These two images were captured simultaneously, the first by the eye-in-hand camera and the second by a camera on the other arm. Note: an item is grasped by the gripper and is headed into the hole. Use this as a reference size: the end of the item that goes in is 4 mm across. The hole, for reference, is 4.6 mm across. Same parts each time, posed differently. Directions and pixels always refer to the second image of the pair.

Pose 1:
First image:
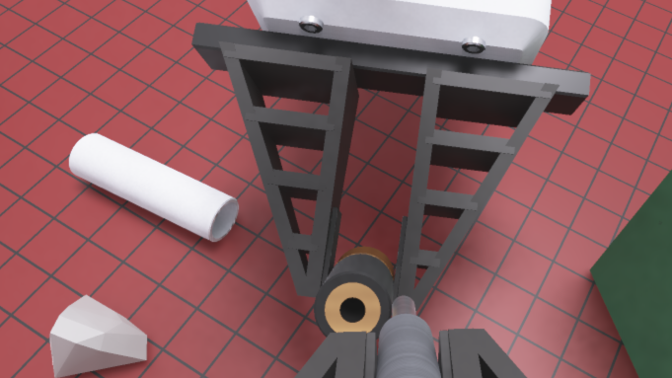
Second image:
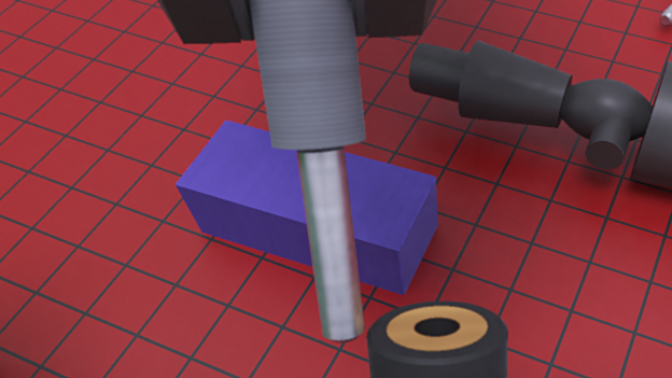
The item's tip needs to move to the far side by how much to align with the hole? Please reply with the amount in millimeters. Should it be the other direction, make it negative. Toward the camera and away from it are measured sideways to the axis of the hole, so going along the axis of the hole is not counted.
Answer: 0.9
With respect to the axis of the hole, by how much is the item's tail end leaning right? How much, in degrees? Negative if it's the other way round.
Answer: -1.1
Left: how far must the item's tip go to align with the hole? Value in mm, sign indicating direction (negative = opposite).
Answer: -8.9
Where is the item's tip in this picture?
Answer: [344, 336]
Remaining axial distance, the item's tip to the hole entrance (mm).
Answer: 0.2 mm

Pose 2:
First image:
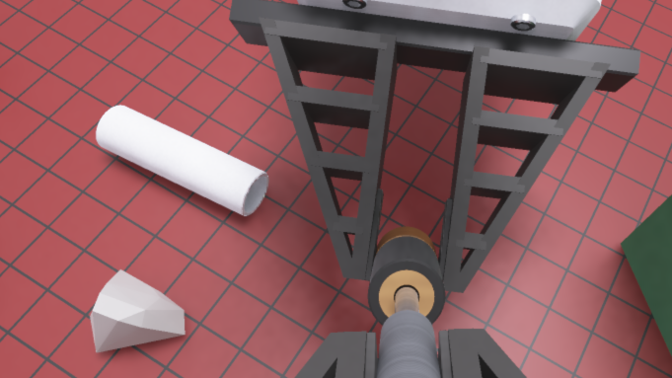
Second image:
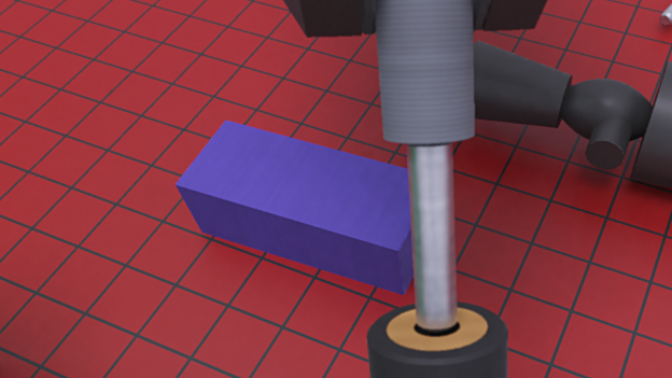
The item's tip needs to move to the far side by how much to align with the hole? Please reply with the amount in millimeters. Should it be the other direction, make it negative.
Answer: 0.0
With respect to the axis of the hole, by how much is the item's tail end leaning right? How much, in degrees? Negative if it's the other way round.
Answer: 0.0
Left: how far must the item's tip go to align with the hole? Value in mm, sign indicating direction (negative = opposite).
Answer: 0.0
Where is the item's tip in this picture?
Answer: [437, 325]
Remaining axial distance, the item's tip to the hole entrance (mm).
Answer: 0.2 mm

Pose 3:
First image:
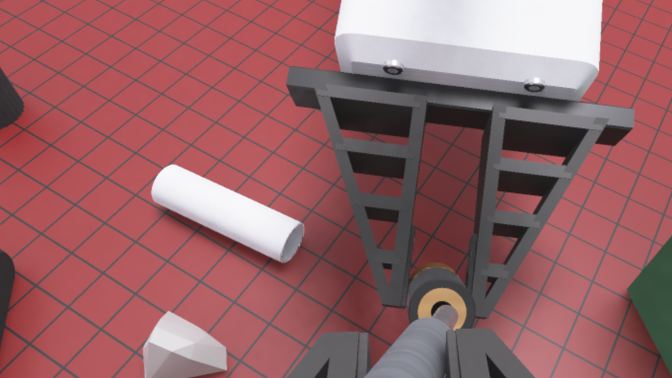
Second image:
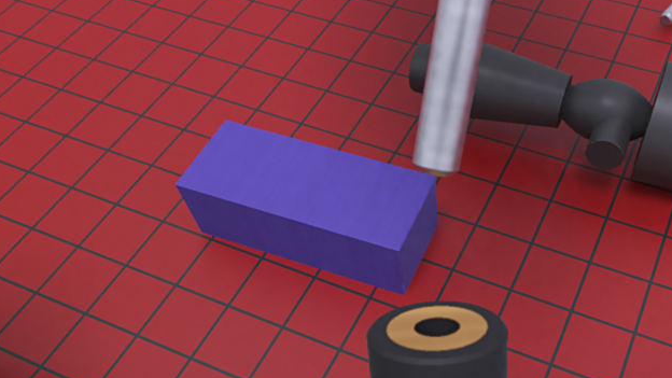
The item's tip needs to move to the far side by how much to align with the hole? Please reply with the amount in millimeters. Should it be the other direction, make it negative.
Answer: 2.4
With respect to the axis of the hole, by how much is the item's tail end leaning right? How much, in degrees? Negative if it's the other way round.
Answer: 12.5
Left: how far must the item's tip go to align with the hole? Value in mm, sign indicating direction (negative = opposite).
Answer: 0.3
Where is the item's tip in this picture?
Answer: [434, 173]
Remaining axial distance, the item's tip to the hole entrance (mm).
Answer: 15.5 mm

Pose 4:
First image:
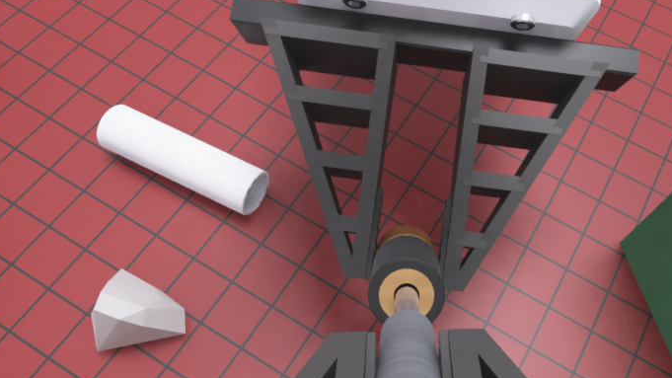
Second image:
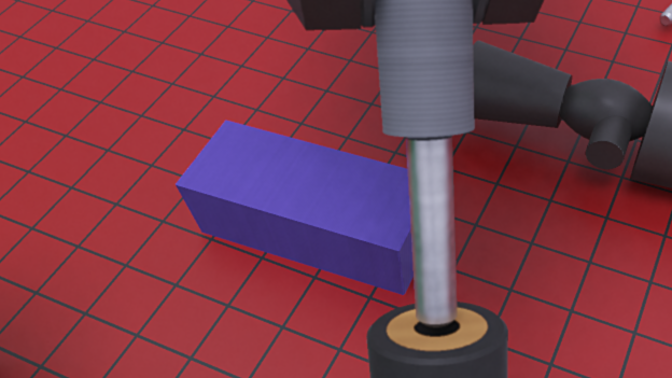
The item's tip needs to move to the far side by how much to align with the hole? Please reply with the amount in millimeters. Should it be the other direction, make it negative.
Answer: 0.0
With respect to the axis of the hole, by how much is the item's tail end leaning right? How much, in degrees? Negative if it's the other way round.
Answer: 0.0
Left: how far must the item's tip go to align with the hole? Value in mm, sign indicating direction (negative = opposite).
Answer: 0.0
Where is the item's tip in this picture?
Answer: [436, 320]
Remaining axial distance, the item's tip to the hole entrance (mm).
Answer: 0.7 mm
